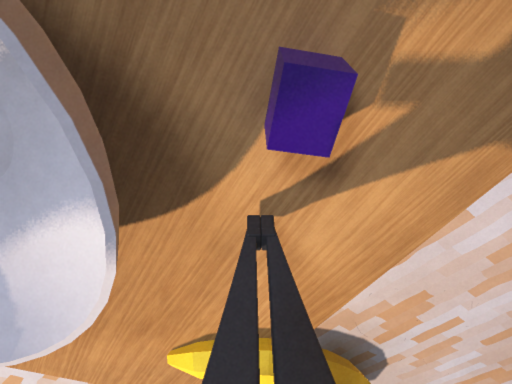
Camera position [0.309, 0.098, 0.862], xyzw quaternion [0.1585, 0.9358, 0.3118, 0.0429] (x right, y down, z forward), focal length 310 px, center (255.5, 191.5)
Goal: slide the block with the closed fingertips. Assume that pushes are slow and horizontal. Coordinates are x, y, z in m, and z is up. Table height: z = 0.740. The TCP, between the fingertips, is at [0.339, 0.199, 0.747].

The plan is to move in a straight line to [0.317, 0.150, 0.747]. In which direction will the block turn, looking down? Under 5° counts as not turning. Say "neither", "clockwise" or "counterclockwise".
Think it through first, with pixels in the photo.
The push goes from [260, 222] to [274, 123].
In the photo, it goes mostly up.
The center of mass is at [304, 102]. Projected to the push's height, it's at [302, 98].
The push's line passes left of the center of mass.
Pushing up, left of the center of mass, turns it clockwise.
Answer: clockwise

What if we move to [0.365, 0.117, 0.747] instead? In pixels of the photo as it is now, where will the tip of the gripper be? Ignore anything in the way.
[124, 84]
